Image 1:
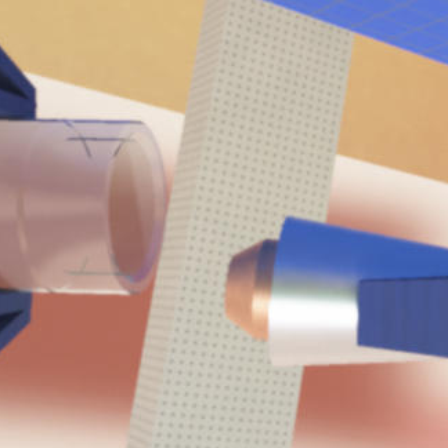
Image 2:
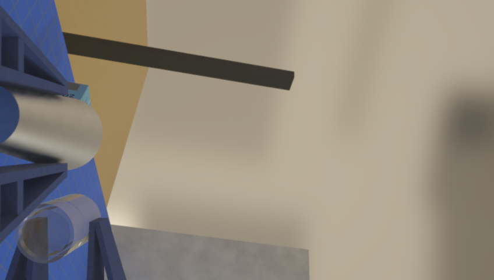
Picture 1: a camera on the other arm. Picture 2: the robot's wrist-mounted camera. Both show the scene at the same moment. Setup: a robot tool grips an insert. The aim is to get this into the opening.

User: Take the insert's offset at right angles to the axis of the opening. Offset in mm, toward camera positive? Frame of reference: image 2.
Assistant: 18.0 mm
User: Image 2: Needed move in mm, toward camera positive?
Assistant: -18.0 mm
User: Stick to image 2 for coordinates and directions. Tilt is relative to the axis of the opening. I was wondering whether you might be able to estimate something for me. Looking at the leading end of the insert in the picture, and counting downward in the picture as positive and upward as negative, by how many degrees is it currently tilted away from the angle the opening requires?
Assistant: +4°
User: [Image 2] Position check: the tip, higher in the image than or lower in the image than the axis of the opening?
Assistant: higher
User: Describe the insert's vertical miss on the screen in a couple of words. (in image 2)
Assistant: Too far up
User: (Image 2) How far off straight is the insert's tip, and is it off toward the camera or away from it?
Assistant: 5°, away from the camera
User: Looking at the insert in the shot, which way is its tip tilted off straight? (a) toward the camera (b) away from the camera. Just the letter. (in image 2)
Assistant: b
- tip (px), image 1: [231, 286]
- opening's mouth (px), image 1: [138, 207]
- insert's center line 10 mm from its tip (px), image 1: [301, 292]
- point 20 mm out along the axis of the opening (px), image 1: [317, 211]
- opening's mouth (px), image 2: [44, 233]
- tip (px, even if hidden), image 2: [74, 135]
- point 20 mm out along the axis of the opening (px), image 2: [6, 250]
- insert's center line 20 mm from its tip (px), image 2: [46, 129]
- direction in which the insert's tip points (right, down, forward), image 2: [-0.05, 0.08, 1.00]
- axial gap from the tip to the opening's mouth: 2.2 mm
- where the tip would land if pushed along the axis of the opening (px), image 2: [77, 135]
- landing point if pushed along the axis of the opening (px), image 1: [216, 285]
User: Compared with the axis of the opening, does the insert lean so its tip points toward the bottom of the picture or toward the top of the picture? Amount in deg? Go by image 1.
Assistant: 3 degrees up
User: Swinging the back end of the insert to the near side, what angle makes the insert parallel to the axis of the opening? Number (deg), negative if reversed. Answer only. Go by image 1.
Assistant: +5
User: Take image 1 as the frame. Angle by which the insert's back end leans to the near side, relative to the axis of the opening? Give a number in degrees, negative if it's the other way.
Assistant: -5
